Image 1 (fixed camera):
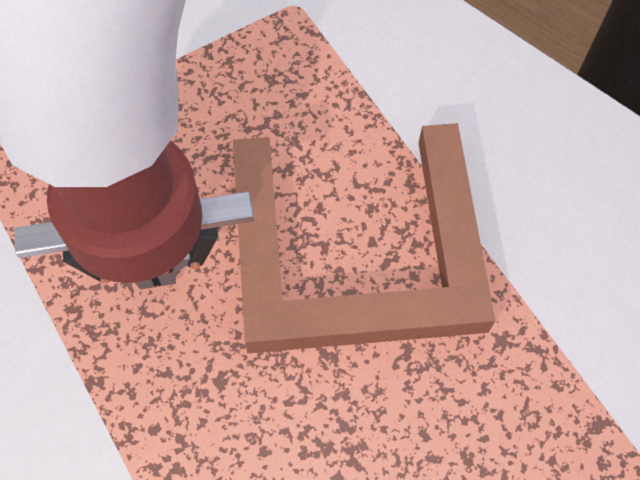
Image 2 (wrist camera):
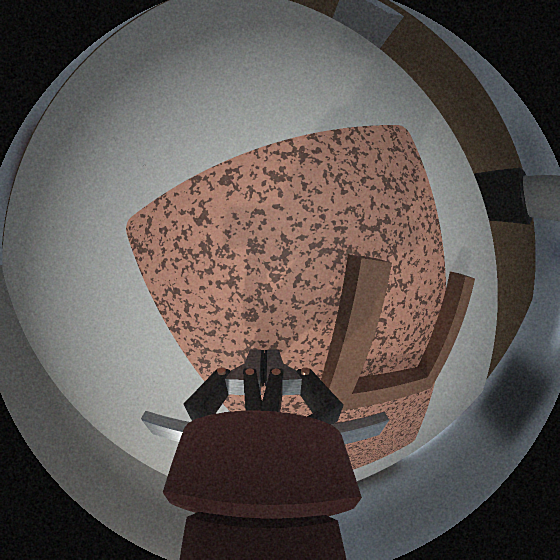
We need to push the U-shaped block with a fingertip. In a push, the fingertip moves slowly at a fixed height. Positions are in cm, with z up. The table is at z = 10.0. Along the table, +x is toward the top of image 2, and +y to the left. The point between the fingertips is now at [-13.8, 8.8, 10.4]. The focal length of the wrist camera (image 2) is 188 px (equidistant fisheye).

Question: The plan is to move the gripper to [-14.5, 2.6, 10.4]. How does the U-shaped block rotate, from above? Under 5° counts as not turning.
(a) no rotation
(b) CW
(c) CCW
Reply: a

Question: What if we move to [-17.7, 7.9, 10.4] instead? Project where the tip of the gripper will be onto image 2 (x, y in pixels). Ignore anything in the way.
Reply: [278, 395]

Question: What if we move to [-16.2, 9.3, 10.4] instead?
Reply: [258, 382]
